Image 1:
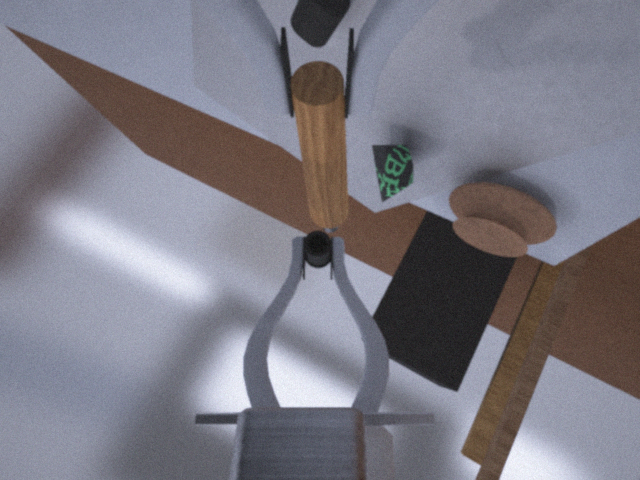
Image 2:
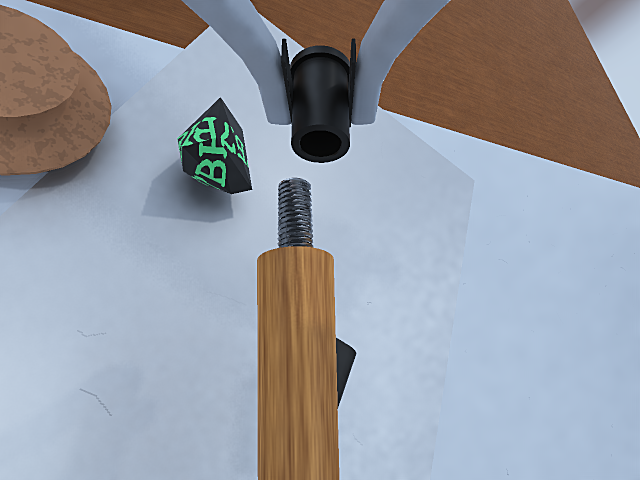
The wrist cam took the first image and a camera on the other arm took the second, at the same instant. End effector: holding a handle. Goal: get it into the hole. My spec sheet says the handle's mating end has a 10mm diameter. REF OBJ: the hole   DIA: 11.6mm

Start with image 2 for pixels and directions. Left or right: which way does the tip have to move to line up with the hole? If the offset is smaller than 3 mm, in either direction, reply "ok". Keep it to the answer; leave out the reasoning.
right
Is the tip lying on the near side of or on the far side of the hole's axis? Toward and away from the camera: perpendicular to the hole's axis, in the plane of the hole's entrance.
far side
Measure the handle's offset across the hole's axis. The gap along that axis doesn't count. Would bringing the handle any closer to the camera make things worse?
No
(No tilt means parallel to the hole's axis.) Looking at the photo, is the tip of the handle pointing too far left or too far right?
It's pointing too far left.
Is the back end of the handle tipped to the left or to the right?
right
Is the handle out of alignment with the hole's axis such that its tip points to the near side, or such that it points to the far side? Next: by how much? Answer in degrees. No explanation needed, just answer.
near side, 0.9°
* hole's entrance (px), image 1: [317, 243]
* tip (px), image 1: [330, 225]
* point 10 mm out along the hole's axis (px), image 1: [317, 238]
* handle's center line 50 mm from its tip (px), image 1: [327, 188]
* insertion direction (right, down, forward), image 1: [-0.01, 0.26, 0.97]
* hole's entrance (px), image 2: [320, 145]
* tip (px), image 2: [294, 186]
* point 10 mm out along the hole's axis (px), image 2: [320, 174]
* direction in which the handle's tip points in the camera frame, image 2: [-0.05, -0.93, 0.38]
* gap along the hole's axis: 8 mm
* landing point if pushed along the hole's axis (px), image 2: [295, 164]
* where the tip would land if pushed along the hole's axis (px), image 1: [330, 229]
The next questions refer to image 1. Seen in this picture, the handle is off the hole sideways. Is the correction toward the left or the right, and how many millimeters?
Toward the left, 8 mm
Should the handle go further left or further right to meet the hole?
left
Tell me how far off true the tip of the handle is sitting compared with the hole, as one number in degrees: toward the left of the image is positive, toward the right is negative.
-2.3°
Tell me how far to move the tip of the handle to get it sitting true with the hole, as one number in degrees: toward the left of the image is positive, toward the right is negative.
2.3°
